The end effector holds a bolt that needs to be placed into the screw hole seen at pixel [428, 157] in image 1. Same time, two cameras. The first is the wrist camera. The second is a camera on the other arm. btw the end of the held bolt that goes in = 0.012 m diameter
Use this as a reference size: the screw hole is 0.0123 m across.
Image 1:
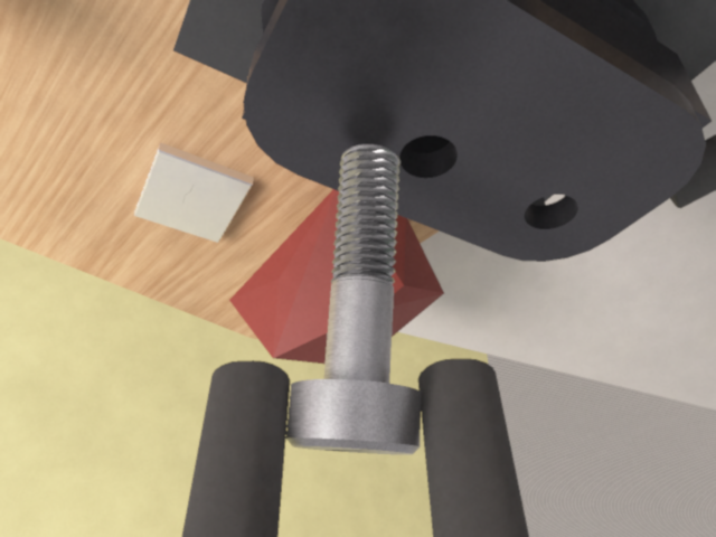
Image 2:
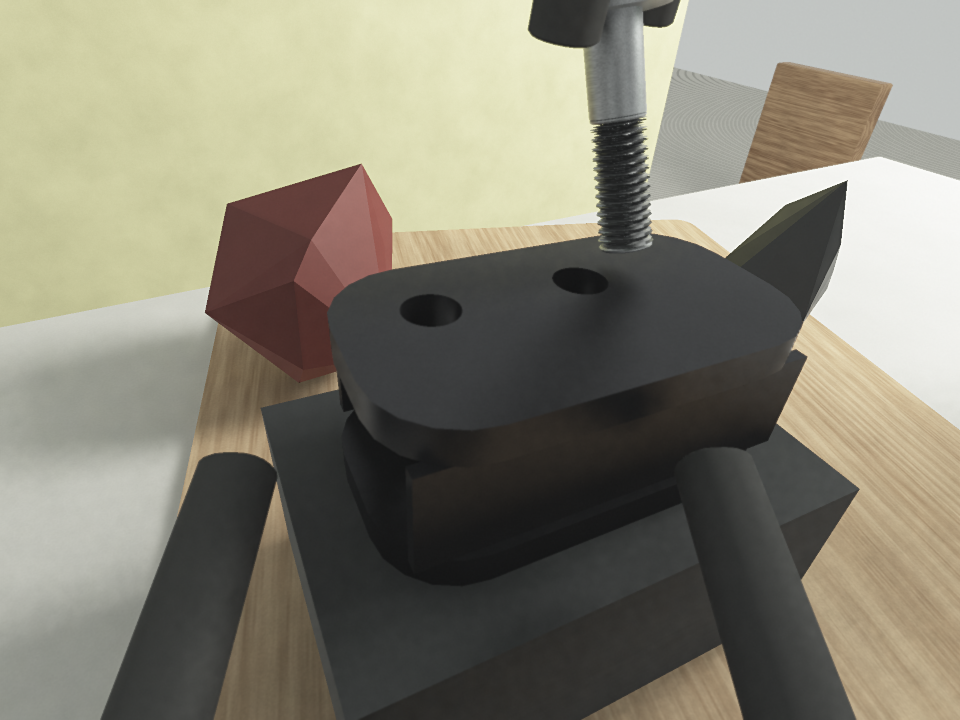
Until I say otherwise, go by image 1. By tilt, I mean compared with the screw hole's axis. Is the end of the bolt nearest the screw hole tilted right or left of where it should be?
right
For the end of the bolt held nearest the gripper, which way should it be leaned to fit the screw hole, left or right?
right
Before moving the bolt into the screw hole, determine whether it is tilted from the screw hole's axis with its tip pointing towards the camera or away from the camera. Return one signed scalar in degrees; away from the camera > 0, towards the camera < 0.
-17
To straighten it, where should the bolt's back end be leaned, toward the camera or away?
It should be leaned toward the camera.
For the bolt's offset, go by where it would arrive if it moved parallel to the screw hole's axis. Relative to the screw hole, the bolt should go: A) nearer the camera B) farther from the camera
B
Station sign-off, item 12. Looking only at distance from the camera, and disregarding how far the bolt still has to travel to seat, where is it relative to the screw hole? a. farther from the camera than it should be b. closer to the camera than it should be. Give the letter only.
b
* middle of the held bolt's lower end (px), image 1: [370, 158]
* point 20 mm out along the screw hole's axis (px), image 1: [434, 230]
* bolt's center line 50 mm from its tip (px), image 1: [354, 413]
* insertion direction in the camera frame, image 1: [0.01, -0.81, 0.59]
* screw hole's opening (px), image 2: [580, 280]
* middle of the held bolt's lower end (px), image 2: [625, 246]
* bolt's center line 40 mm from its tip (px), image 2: [613, 47]
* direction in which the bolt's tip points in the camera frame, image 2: [0.16, 0.90, 0.40]
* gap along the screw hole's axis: 5.0 mm
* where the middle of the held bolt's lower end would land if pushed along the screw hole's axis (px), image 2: [621, 266]
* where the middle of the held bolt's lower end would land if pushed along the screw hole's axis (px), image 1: [370, 141]
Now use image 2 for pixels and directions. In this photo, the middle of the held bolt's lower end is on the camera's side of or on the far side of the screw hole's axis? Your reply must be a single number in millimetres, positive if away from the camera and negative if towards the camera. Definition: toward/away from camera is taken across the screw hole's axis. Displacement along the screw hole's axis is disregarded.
10.1
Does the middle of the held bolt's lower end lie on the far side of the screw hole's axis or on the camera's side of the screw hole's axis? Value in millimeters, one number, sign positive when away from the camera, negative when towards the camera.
10.1
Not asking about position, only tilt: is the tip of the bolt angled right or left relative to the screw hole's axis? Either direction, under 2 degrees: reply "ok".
right
